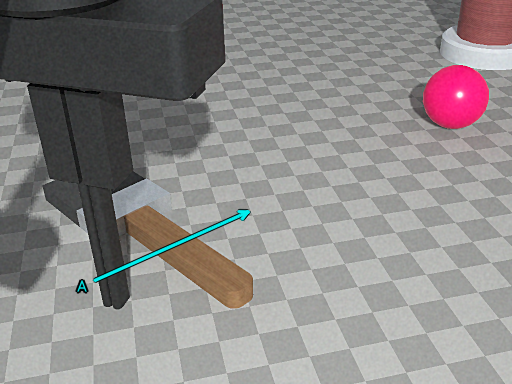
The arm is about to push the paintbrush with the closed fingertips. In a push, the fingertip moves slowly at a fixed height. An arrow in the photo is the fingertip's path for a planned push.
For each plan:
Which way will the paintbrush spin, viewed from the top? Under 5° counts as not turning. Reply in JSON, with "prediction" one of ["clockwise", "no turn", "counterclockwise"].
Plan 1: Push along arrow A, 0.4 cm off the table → {"prediction": "counterclockwise"}
